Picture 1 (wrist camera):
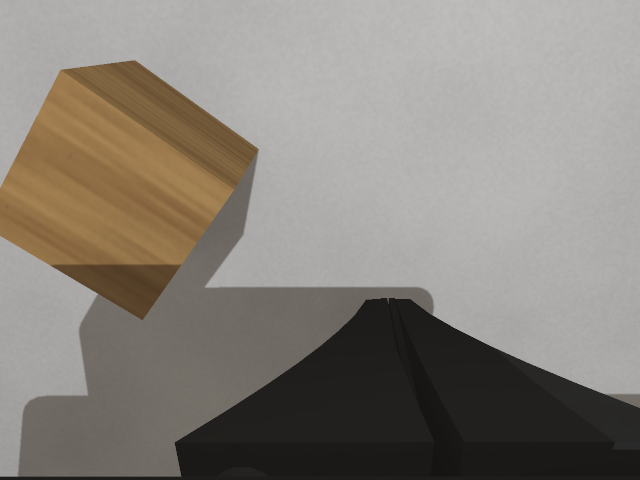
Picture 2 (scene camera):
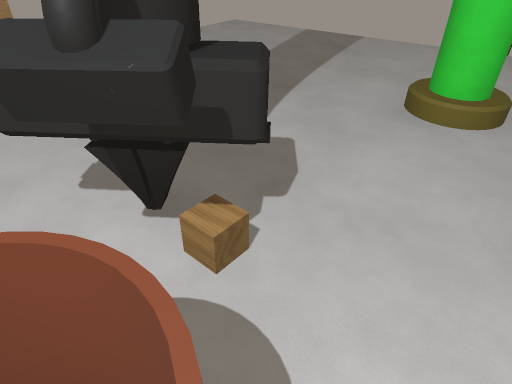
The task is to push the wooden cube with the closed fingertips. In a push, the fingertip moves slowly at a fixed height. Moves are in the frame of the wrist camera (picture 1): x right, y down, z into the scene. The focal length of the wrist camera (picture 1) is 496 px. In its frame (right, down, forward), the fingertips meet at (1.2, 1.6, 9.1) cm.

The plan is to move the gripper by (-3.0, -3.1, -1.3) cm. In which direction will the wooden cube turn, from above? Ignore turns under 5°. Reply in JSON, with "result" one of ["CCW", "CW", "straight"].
{"result": "CCW"}
